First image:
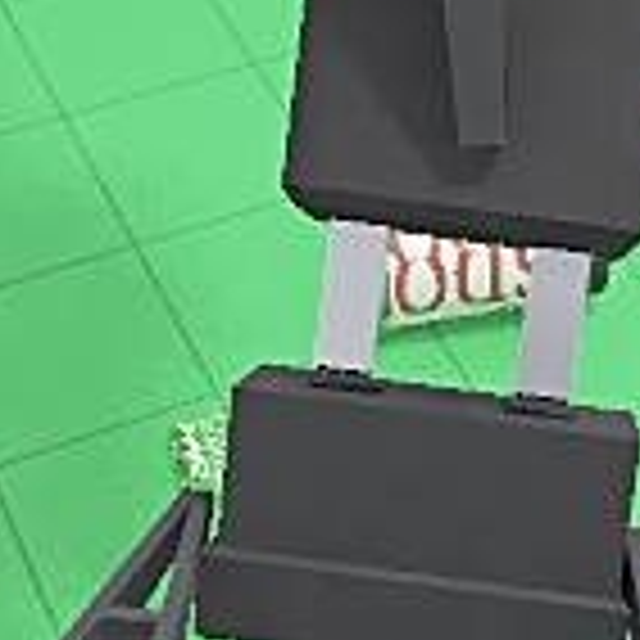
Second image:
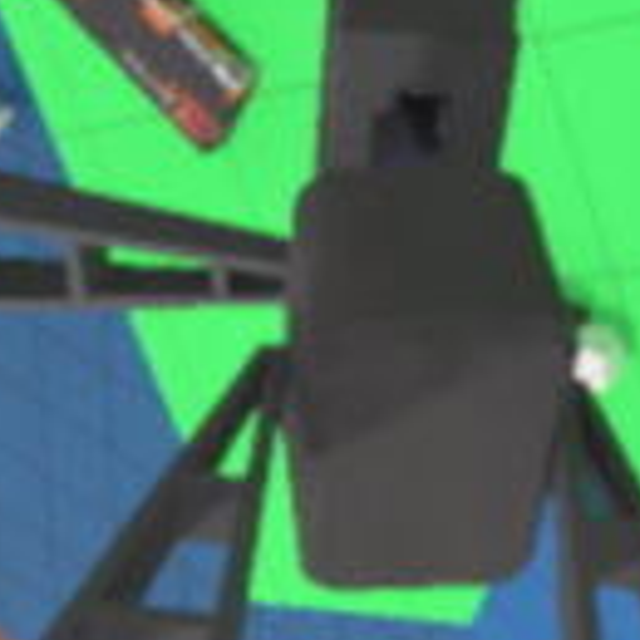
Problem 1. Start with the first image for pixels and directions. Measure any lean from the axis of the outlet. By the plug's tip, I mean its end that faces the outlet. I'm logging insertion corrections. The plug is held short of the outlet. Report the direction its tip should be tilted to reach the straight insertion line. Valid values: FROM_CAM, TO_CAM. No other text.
FROM_CAM
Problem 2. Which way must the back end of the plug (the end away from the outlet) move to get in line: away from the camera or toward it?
Toward it
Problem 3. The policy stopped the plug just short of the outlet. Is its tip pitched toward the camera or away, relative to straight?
Its tip is pitched toward the camera.
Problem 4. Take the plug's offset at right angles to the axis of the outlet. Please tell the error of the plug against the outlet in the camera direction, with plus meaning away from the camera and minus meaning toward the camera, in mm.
-4 mm
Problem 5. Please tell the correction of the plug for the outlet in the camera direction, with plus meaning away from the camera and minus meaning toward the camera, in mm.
+4 mm
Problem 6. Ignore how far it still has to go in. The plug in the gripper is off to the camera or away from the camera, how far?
To the camera, 4 mm.
